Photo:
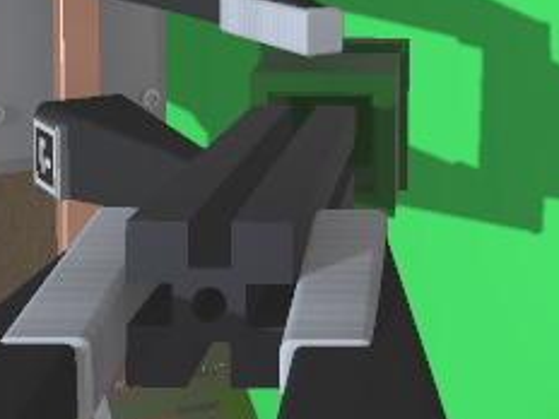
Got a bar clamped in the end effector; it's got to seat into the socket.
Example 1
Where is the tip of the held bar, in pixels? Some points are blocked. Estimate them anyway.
(304, 155)
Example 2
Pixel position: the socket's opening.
(322, 145)
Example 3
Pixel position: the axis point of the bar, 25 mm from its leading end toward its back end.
(282, 188)
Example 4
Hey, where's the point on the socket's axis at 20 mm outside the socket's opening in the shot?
(310, 178)
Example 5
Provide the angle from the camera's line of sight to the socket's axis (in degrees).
14
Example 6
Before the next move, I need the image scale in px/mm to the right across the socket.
6.4
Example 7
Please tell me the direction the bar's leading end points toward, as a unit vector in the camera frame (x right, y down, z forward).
[0.01, -0.02, 1.00]
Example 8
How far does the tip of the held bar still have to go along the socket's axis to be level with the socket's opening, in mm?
Can't tell exactly when looking along the axis: about 1 to 24 mm. A look from the side would help.
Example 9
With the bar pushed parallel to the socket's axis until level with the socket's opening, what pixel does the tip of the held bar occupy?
(312, 136)
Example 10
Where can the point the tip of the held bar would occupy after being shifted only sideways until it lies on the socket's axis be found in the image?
(315, 165)
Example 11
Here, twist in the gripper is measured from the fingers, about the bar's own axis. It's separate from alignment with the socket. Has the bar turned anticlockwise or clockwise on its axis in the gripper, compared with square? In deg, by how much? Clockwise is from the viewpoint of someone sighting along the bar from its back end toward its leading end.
0°
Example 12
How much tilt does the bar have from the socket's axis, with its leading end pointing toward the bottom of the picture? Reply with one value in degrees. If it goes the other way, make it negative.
4
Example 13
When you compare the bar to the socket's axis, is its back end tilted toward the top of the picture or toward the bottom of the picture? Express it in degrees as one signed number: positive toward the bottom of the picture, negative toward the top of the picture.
-4
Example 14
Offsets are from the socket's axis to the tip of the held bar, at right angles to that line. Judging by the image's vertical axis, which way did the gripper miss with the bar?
Up
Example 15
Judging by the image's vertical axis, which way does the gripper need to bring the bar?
Down
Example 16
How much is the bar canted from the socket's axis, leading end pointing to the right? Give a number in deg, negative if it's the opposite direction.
0
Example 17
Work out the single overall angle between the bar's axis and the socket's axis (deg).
4
